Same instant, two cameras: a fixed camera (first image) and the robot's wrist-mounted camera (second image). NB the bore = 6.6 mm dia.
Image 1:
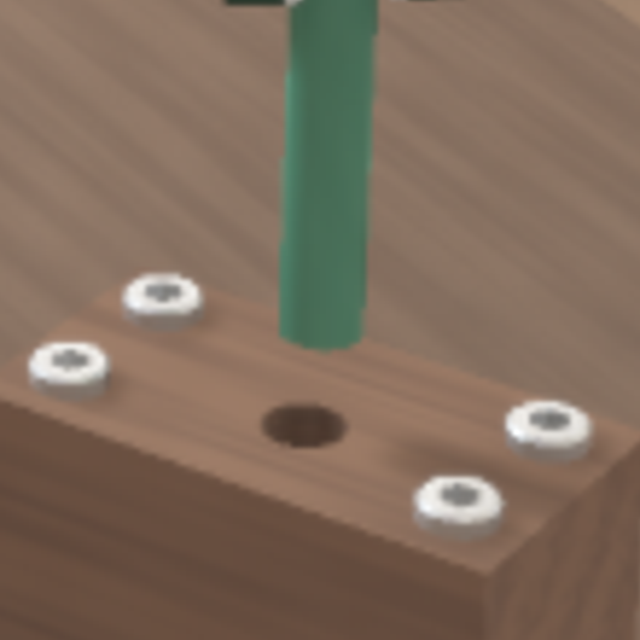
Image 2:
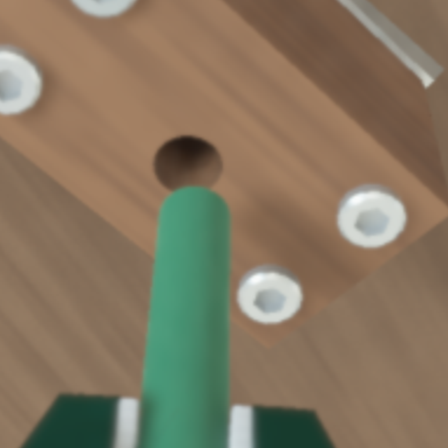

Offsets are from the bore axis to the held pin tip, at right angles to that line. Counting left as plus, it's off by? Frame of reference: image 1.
-1.1 mm
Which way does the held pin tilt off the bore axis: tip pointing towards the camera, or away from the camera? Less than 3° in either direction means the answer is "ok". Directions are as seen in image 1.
ok
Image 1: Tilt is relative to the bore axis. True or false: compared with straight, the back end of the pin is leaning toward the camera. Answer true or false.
false
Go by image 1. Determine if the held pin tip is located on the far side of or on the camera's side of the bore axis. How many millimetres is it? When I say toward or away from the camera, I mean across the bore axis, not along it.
0.0 mm
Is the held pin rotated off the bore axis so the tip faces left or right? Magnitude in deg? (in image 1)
Left, 0.5°
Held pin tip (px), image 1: [320, 330]
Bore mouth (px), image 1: [303, 425]
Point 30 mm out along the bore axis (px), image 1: [313, 79]
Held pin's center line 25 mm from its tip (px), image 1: [332, 33]
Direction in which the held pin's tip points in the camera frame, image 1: [0.06, 0.92, 0.39]
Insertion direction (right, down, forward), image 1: [0.08, 0.90, 0.42]
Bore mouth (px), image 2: [187, 165]
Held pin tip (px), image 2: [194, 217]
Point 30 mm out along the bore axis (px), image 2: [168, 369]
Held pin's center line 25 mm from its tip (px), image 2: [185, 395]
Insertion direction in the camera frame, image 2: [0.08, -0.59, 0.80]
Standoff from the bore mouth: 8.5 mm
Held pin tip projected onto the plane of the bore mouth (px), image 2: [198, 168]
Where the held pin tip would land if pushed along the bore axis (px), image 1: [318, 426]
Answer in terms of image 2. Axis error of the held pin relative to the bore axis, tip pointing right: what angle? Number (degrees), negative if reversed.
-0.8
